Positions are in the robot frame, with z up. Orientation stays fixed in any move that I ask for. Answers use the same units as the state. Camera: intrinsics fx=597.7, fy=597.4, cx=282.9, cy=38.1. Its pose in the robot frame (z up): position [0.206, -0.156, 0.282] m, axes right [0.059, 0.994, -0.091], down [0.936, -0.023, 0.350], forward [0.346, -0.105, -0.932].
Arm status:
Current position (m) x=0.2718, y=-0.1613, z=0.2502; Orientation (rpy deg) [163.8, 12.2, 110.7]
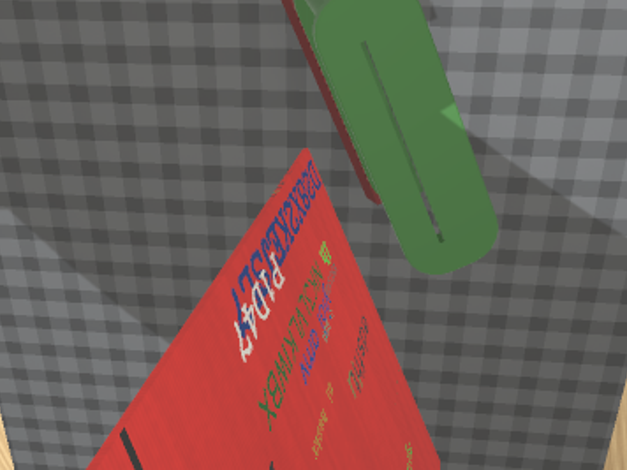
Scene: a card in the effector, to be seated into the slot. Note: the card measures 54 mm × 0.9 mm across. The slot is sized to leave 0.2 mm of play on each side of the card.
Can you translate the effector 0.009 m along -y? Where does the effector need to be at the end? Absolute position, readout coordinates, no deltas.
x=0.2718, y=-0.1703, z=0.2502
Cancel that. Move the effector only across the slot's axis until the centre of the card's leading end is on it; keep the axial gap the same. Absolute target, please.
x=0.2672, y=-0.1436, z=0.2463
